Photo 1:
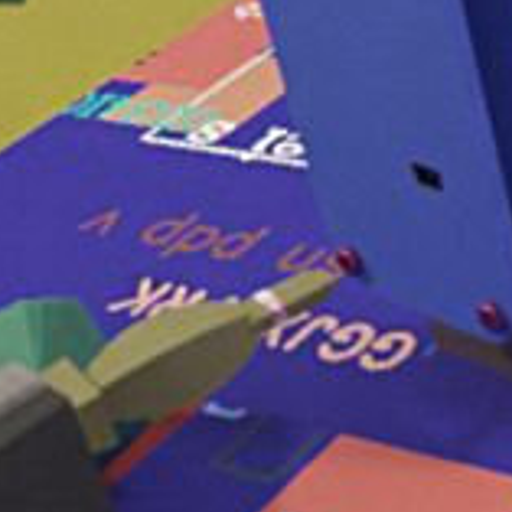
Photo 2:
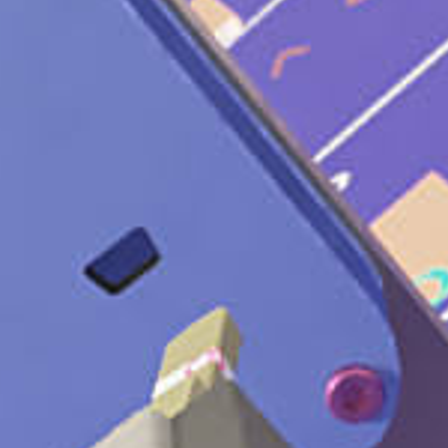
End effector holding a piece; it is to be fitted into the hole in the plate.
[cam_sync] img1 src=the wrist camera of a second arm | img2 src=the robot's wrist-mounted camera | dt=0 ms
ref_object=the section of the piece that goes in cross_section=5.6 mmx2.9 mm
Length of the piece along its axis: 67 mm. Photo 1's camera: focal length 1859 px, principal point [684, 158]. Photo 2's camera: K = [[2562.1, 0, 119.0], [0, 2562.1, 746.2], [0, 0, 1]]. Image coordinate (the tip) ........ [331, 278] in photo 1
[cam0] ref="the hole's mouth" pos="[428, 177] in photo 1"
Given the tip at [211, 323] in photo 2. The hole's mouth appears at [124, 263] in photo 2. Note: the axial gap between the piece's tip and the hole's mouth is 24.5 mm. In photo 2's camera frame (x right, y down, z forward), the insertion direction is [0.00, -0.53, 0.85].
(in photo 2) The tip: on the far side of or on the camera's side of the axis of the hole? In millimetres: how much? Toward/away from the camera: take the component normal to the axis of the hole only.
Camera's side, 4.7 mm

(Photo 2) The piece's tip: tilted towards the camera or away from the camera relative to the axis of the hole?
Towards

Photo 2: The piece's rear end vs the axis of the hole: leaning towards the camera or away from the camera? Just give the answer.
Away

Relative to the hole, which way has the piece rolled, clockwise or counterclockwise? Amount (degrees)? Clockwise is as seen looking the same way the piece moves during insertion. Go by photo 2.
0°

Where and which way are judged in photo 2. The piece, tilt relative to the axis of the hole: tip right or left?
Right

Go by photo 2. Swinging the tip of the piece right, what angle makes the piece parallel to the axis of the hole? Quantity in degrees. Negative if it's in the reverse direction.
-9
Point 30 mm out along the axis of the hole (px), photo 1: [261, 282]
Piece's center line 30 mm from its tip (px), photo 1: [120, 385]
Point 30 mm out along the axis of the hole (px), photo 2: [124, 418]
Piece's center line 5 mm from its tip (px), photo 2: [203, 358]
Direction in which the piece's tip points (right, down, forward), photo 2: [0.15, -0.63, 0.76]
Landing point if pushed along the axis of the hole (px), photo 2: [202, 205]
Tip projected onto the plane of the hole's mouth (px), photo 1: [466, 191]
